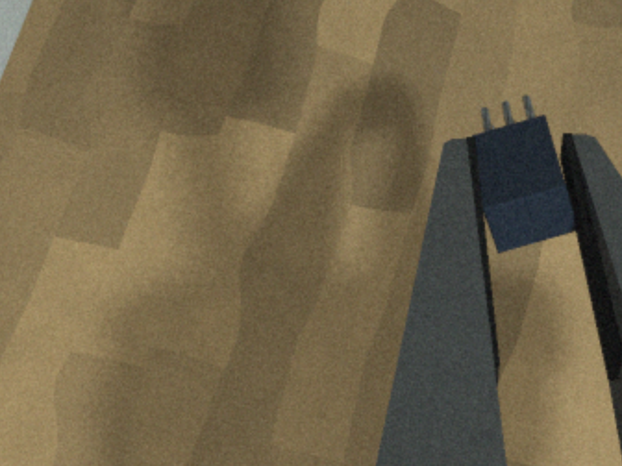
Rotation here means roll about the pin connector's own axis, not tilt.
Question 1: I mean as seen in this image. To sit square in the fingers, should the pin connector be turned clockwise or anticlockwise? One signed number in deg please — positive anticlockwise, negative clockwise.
-17
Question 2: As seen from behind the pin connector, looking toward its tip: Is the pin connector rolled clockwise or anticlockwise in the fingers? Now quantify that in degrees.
17° anticlockwise
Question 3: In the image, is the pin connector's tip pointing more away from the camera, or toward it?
Away
